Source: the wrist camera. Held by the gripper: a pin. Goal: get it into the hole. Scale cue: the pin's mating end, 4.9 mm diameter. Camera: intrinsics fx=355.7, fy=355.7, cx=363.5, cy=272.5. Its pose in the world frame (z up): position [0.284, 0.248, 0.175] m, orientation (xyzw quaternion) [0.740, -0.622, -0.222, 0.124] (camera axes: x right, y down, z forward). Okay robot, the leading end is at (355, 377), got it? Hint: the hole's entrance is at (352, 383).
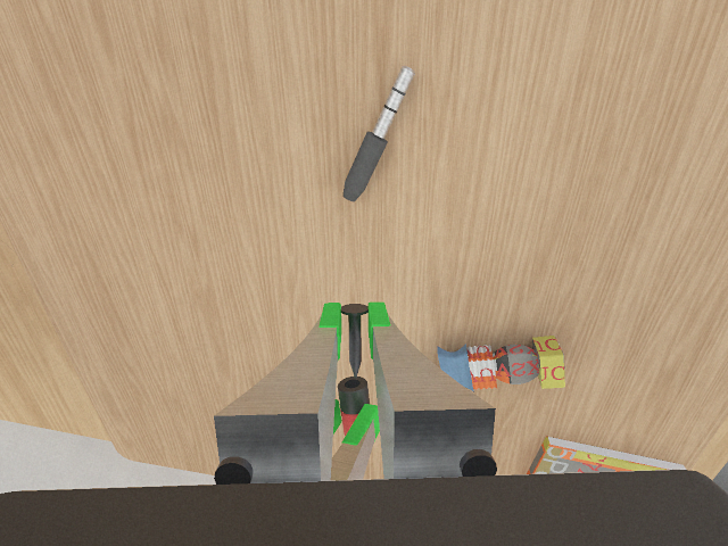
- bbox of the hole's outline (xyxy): [344, 379, 360, 388]
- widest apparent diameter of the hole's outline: 16 px
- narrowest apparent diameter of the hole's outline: 8 px
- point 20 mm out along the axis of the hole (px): (347, 341)
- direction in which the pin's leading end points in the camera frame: [0.01, 0.97, 0.24]
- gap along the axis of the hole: 10.3 mm
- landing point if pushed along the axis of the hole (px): (358, 400)
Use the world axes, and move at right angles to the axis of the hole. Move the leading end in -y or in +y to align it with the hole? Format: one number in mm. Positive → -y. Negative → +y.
-4.5
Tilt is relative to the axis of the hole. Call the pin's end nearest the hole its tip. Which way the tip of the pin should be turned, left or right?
It should be turned to the right.
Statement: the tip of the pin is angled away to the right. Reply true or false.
false
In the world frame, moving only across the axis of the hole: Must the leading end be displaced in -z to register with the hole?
yes
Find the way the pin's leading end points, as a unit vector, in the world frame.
[-0.96, -0.18, 0.24]
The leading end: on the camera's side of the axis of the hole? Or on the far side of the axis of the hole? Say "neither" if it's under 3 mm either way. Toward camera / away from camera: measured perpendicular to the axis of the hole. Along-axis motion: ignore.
camera's side
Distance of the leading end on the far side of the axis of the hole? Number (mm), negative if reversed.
-13.3
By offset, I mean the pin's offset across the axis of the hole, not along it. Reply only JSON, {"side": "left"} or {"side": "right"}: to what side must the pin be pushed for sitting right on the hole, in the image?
{"side": "left"}
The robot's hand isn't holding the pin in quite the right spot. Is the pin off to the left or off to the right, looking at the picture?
It's off to the right.
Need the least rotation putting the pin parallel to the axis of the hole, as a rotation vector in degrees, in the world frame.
[1, -1, 5]
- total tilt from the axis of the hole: 5.5°
